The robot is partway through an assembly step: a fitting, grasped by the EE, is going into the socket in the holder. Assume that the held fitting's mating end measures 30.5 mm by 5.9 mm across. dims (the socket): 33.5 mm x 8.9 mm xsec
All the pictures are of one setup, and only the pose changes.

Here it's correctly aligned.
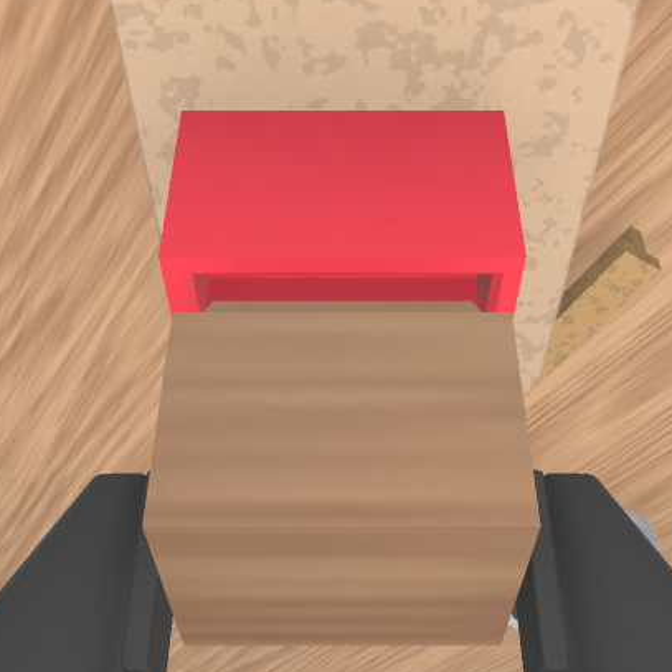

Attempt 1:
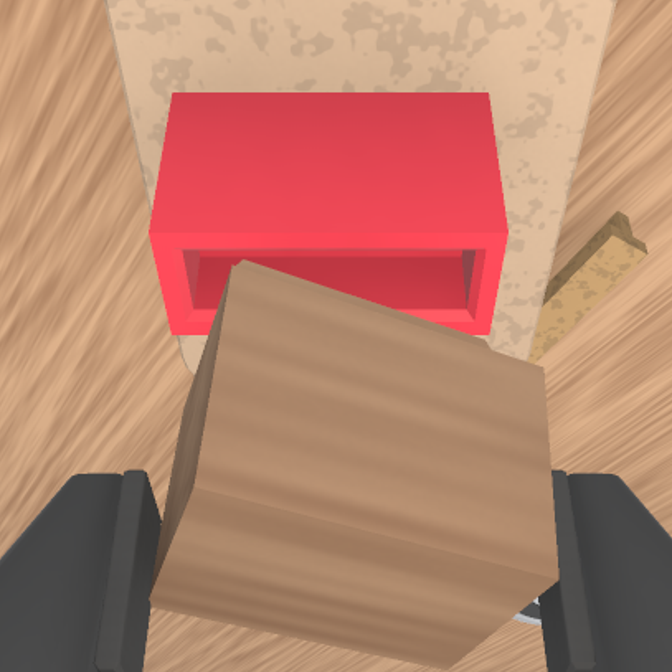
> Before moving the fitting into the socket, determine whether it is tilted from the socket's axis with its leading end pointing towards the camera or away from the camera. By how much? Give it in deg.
Towards, 1 deg
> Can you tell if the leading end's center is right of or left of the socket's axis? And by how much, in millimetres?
Right, 4 mm
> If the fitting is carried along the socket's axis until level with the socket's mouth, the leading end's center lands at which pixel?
[359, 284]

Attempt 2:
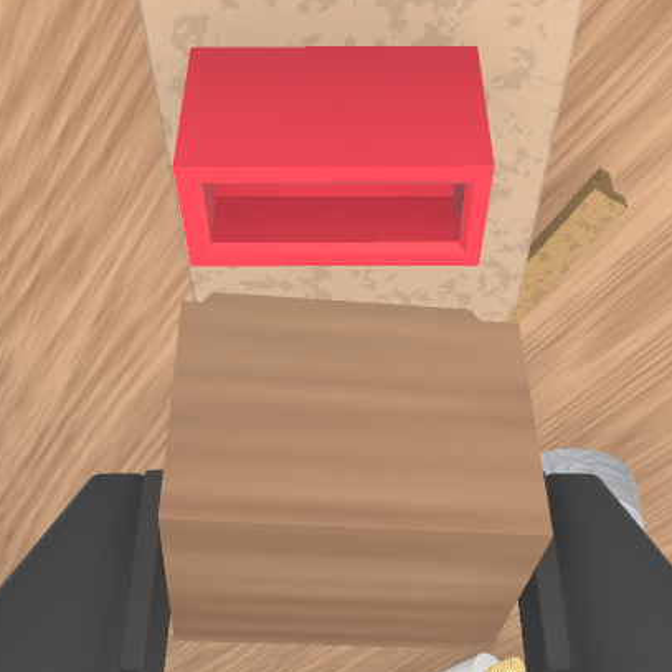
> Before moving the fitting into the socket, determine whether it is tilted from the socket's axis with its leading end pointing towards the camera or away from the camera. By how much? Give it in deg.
0 deg
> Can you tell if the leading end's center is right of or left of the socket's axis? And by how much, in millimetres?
Right, 1 mm
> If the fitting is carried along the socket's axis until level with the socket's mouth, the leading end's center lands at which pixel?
[340, 193]

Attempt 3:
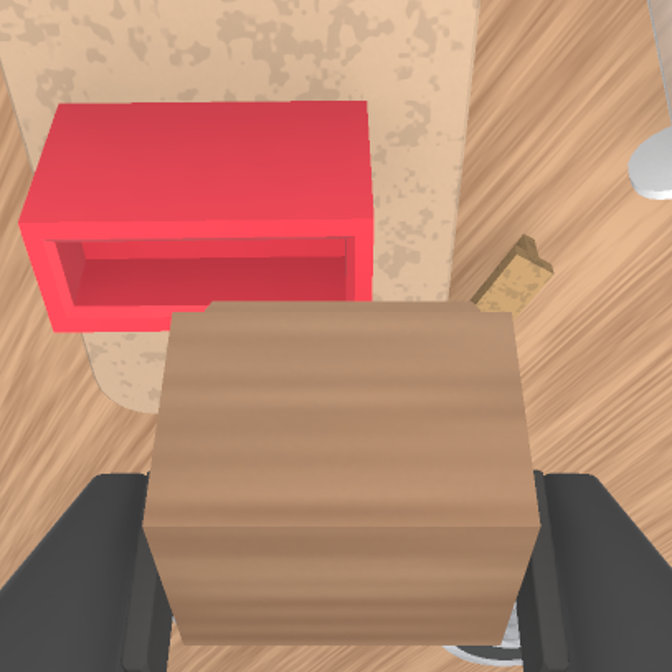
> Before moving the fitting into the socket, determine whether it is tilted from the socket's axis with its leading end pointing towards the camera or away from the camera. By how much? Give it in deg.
Towards, 5 deg
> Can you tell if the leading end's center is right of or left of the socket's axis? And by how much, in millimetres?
Right, 16 mm
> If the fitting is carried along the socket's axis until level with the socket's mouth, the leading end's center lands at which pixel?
[341, 281]

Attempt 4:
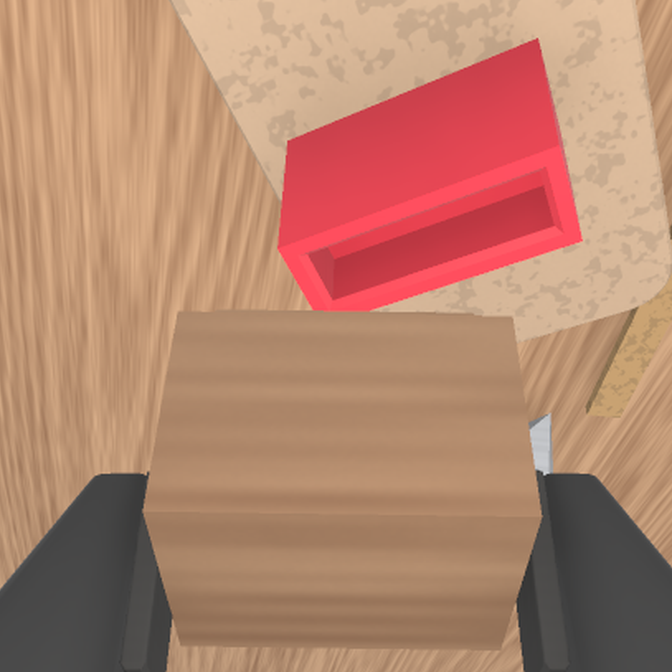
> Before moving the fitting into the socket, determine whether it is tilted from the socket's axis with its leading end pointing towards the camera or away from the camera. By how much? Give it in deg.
Away, 1 deg
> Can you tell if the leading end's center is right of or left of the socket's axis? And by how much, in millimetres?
Left, 11 mm
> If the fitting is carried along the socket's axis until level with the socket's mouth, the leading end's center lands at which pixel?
[348, 190]

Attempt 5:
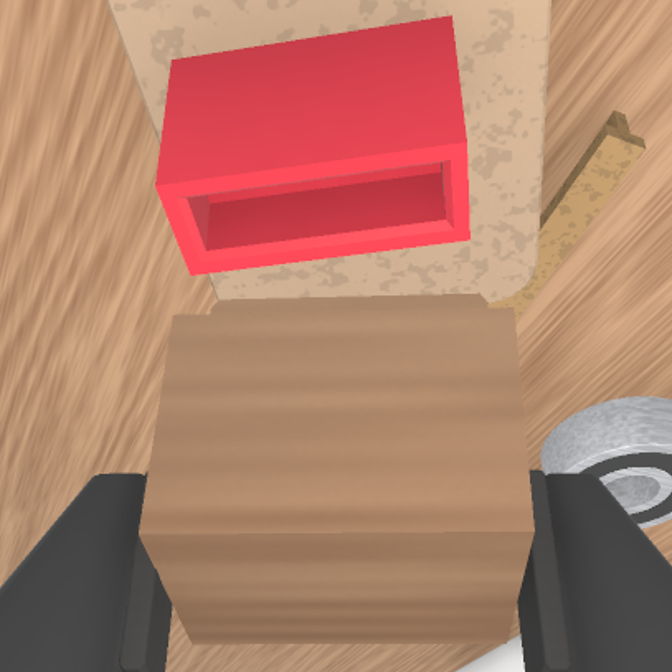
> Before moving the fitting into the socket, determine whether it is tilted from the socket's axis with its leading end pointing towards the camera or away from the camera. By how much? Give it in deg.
Away, 1 deg
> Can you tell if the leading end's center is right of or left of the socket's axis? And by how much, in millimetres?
Right, 4 mm
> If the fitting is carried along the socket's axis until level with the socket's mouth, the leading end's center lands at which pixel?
[346, 171]

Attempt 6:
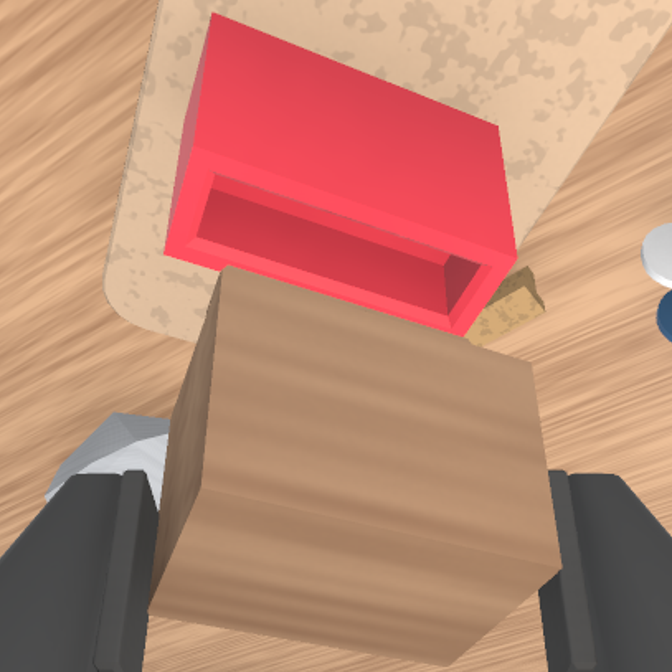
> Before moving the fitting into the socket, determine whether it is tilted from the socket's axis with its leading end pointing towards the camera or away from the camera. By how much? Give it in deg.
0 deg
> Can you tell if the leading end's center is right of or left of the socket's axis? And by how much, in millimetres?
0 mm
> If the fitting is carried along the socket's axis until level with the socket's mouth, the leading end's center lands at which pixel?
[344, 259]

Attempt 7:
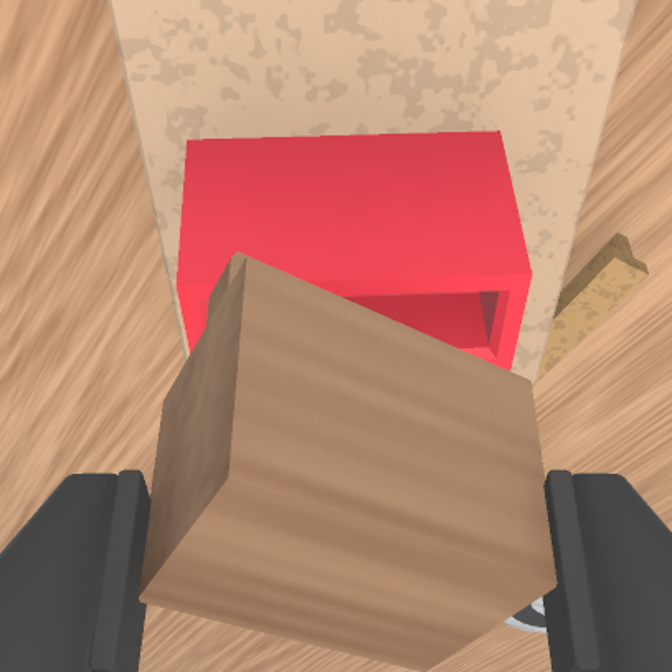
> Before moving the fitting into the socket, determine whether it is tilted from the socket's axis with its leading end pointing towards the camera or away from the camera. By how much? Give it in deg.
0 deg
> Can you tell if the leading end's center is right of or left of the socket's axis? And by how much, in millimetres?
Left, 1 mm
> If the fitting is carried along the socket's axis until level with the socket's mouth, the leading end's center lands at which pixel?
[344, 309]
